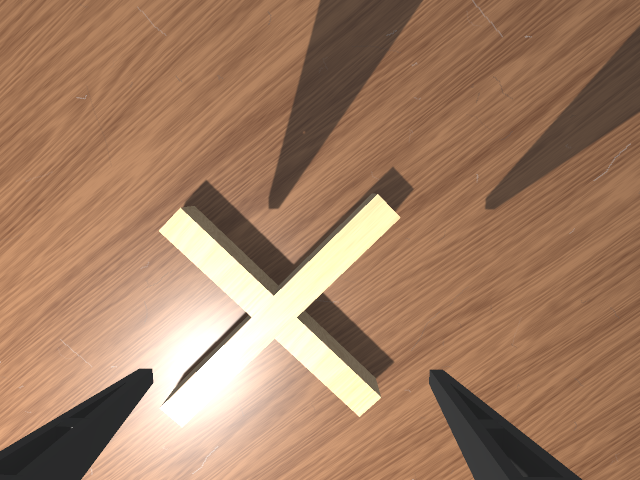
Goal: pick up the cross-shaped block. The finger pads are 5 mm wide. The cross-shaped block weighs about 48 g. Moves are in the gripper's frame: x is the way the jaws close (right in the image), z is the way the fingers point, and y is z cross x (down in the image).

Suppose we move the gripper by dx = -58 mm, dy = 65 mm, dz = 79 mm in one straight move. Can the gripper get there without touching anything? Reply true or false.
false
